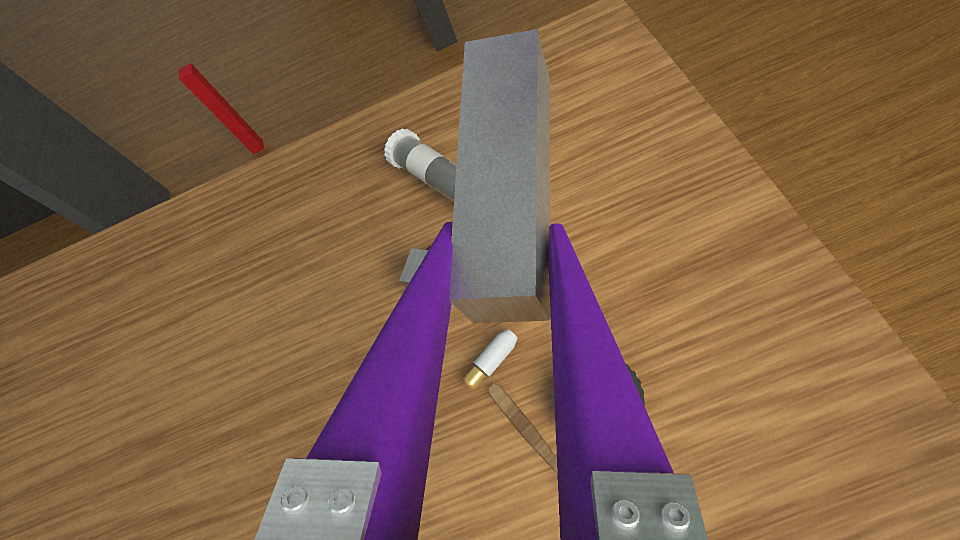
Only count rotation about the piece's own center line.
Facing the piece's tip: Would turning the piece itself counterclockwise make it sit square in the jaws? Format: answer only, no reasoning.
yes
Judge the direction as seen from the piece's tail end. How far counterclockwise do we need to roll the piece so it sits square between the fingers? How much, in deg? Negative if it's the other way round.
-13
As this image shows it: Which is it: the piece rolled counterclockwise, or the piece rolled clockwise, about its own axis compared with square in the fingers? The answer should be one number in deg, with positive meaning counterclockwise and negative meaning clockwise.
13
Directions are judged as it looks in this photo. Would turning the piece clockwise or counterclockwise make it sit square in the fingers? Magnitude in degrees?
13° clockwise
